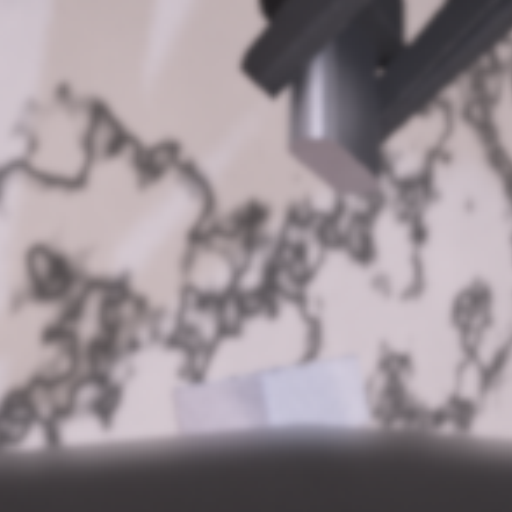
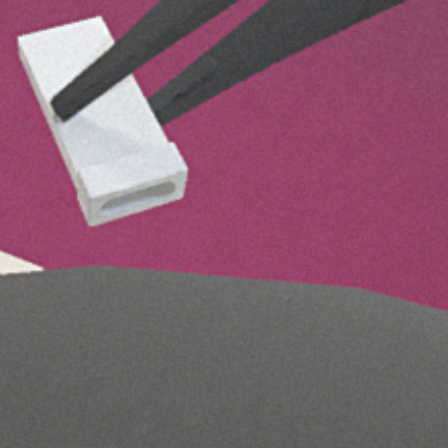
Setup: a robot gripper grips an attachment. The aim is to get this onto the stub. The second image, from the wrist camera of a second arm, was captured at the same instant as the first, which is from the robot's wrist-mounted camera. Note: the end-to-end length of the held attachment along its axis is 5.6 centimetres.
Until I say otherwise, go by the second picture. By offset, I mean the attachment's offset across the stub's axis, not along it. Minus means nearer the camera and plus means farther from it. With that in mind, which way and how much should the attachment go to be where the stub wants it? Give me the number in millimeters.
-4 mm

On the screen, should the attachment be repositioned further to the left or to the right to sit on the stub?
It should be repositioned further to the left.

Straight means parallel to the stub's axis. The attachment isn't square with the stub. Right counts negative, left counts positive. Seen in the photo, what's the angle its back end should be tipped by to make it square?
-21°
